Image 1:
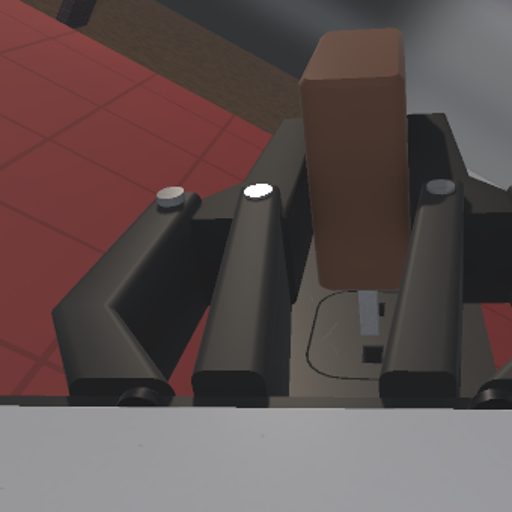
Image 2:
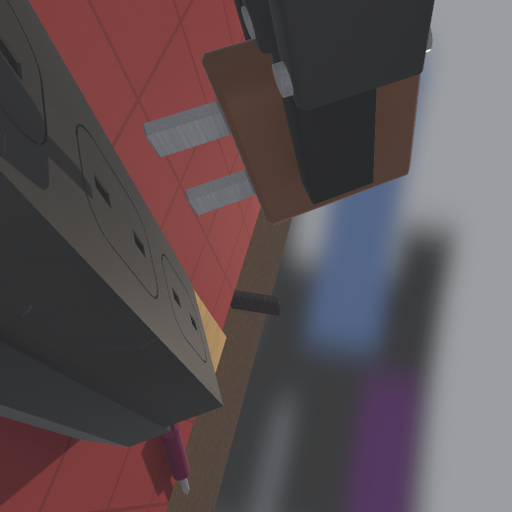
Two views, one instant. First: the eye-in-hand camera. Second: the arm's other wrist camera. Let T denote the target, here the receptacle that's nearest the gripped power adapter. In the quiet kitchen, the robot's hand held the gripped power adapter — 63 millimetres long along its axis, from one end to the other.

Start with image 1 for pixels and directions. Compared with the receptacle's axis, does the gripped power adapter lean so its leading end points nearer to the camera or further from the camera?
Further
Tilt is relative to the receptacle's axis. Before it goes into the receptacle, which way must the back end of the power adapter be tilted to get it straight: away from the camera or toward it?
The back end must be tilted 7° away from the camera.
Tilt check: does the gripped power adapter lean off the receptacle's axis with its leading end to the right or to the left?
Right
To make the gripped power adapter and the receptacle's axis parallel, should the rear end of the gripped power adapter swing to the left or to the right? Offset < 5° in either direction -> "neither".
neither
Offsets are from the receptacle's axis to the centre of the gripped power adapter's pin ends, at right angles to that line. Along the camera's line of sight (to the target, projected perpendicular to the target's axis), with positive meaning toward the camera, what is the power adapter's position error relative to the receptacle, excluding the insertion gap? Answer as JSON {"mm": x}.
{"mm": 11}
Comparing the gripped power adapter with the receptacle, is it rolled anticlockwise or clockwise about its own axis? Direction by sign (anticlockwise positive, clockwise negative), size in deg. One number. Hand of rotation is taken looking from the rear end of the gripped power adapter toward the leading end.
0
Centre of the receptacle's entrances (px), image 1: (374, 330)
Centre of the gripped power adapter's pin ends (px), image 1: (372, 298)
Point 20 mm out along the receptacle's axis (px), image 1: (374, 263)
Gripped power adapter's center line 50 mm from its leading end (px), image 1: (360, 110)
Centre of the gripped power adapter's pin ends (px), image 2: (172, 175)
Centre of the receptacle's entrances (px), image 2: (122, 219)
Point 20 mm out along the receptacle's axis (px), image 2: (201, 201)
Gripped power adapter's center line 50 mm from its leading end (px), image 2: (356, 113)
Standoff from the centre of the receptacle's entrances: 16 mm
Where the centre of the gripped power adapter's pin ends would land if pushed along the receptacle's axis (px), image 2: (102, 190)
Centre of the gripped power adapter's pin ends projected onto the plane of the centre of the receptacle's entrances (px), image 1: (372, 353)
